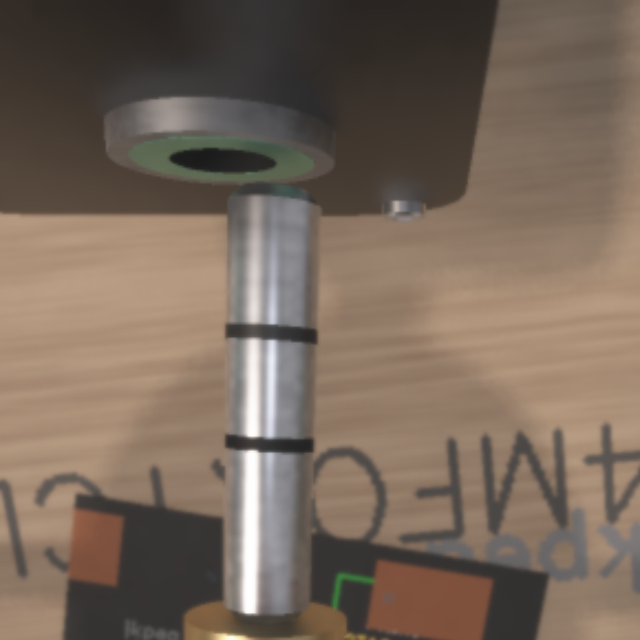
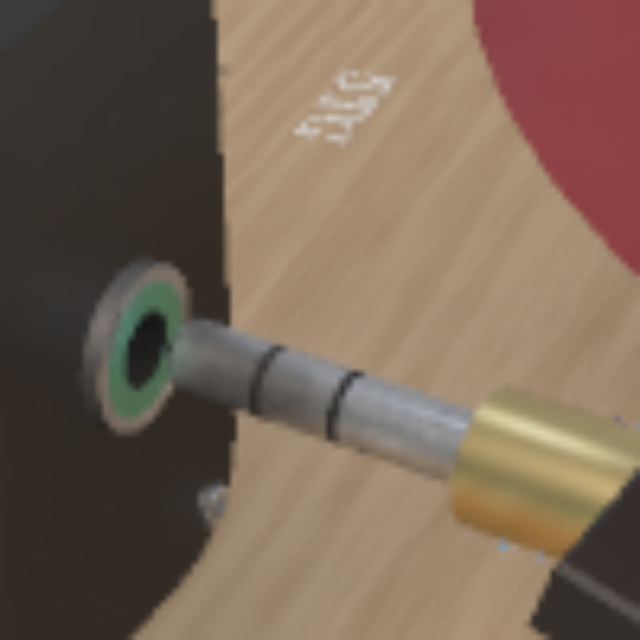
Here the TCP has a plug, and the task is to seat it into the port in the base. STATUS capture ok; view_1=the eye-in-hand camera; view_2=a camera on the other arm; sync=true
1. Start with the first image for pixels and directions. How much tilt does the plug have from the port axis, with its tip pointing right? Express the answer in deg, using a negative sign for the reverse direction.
+3

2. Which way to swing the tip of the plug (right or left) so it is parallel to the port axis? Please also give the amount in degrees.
left, 3°

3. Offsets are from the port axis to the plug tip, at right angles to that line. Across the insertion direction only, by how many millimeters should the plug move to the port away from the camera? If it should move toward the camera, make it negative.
-1 mm

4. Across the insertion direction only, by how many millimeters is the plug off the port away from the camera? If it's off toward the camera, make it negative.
+1 mm
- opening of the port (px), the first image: (223, 160)
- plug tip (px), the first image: (274, 189)
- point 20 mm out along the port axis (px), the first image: (238, 465)
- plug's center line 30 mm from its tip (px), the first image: (266, 616)
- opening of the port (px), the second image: (145, 349)
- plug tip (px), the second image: (180, 350)
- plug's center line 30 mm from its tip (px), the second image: (488, 456)
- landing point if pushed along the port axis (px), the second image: (165, 346)
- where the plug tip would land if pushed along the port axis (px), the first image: (274, 166)
